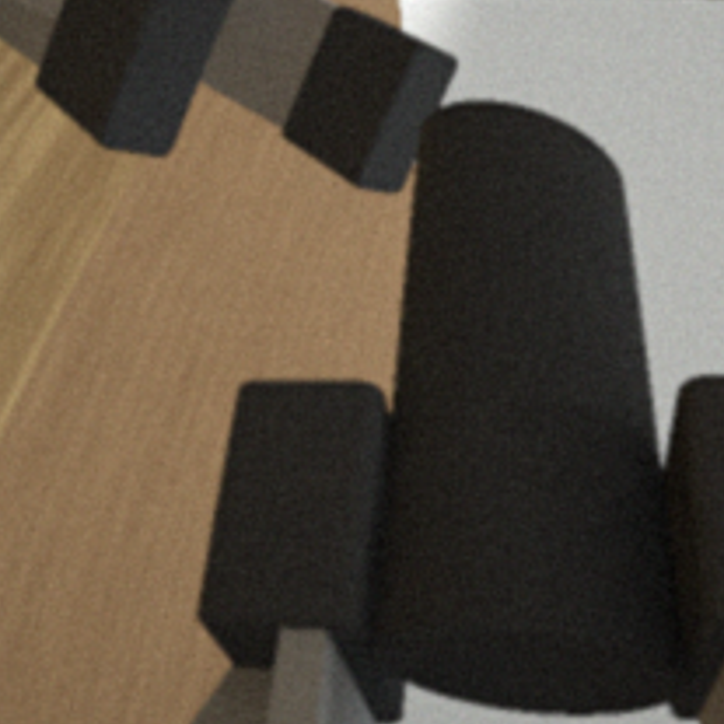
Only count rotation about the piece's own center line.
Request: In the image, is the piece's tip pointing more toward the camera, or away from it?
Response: Away
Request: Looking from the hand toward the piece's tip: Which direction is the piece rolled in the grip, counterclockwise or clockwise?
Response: Clockwise
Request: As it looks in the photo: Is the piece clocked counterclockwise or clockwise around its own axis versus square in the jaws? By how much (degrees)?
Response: Clockwise, 31°
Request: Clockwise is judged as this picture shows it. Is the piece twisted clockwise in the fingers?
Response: Yes
